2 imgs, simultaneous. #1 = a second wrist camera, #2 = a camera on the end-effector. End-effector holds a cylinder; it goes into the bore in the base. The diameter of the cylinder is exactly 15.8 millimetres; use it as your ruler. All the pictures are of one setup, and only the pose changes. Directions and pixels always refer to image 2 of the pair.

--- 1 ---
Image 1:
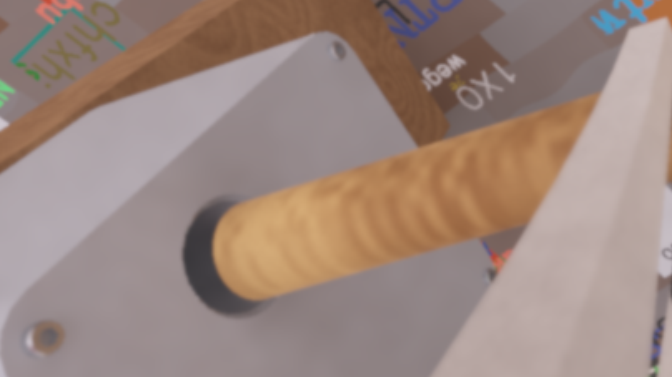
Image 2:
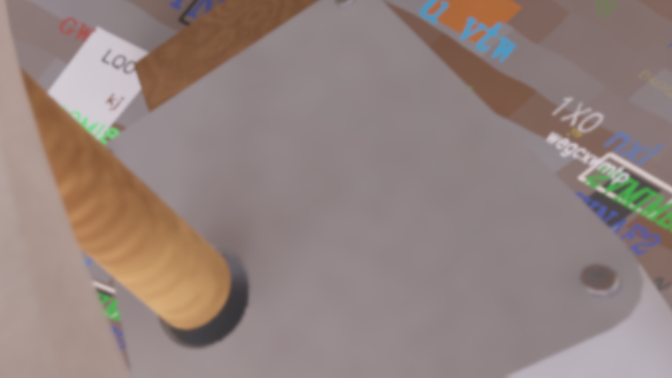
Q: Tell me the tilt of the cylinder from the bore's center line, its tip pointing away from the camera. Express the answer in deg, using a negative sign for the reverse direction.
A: 0
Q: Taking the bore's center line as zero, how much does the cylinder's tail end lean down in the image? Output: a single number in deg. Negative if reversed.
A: 0
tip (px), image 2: (192, 286)
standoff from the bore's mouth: 3.3 mm

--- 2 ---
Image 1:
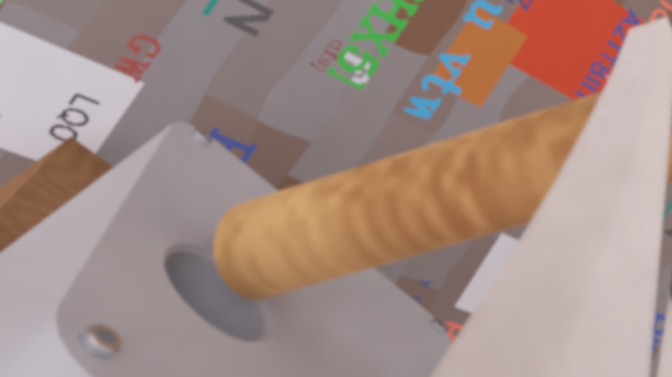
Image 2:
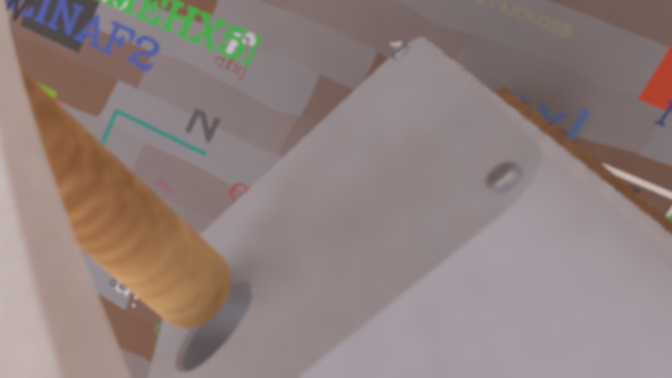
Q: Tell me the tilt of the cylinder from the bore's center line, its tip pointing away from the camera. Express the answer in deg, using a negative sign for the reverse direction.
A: +33
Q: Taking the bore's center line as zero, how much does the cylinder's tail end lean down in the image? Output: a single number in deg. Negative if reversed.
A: +2
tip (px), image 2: (192, 286)
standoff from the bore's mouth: 5.6 mm

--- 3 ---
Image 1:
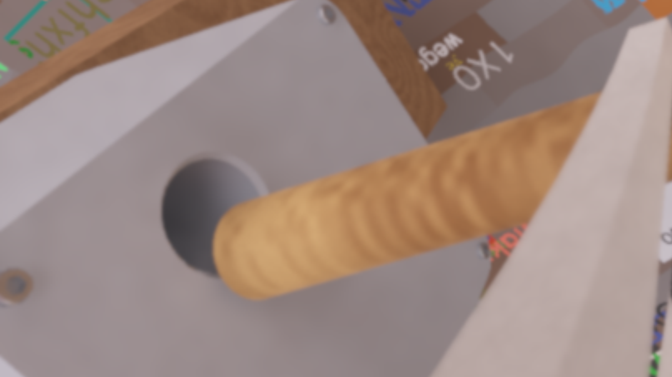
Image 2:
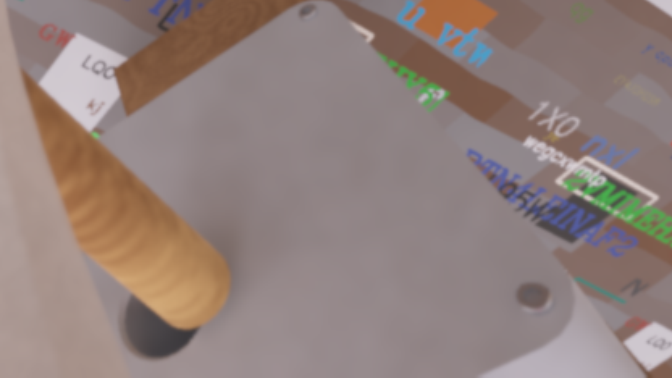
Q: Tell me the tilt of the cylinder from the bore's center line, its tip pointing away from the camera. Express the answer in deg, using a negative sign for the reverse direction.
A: 0
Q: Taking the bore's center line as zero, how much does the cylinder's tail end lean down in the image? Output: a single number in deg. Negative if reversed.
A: 0
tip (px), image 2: (192, 286)
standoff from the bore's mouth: 1.1 mm

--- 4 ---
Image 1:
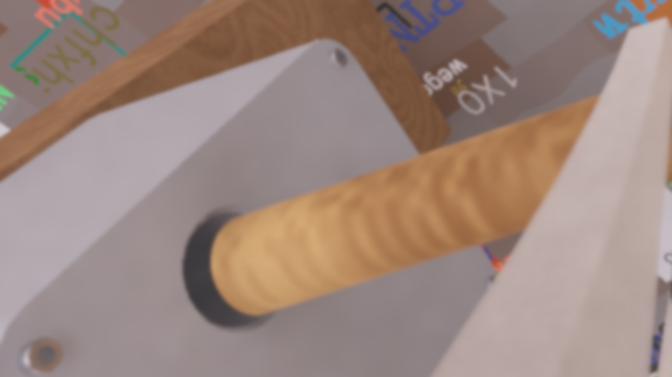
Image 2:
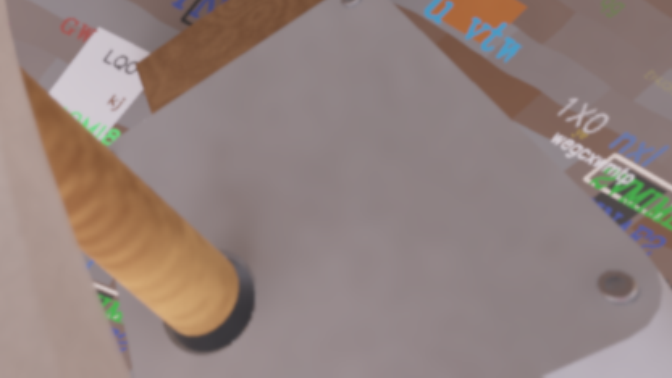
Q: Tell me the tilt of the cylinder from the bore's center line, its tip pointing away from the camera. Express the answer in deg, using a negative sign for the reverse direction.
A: -2
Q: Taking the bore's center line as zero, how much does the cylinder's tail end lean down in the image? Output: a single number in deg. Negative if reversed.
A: 0
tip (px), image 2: (199, 292)
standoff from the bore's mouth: 2.7 mm

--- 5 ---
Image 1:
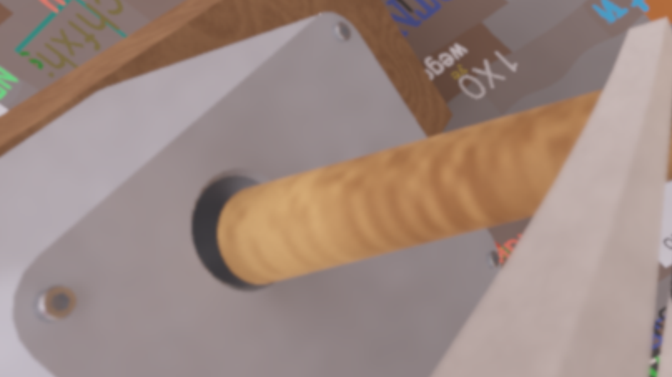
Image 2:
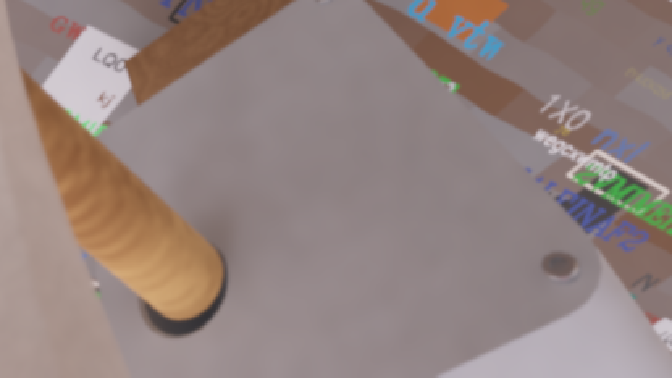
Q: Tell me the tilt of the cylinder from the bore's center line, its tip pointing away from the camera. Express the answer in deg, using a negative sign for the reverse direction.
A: +2
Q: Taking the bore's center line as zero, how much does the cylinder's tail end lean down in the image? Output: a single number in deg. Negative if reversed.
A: 0
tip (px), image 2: (185, 277)
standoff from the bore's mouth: 1.4 mm
